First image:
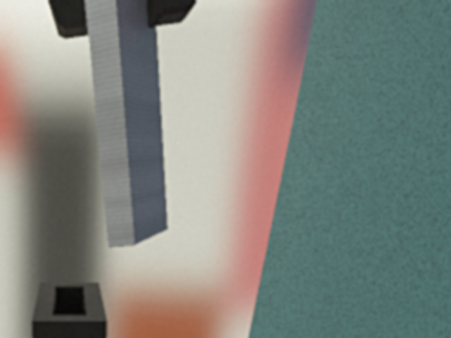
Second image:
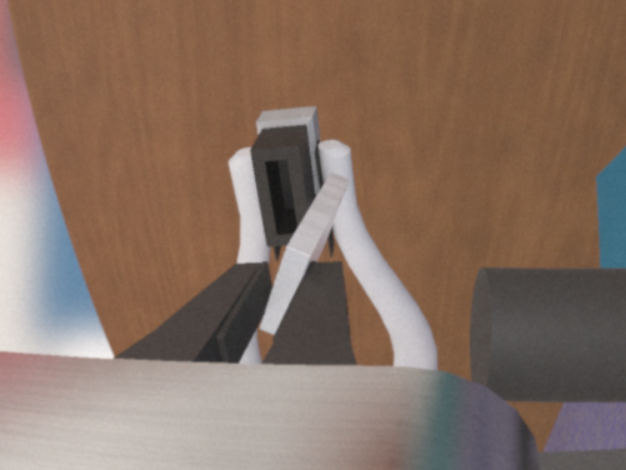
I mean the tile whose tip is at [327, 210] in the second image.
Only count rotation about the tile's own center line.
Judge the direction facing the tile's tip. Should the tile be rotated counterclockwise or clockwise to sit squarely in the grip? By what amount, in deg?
26° clockwise

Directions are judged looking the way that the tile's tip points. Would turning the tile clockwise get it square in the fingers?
No

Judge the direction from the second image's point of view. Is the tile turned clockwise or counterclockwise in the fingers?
Clockwise
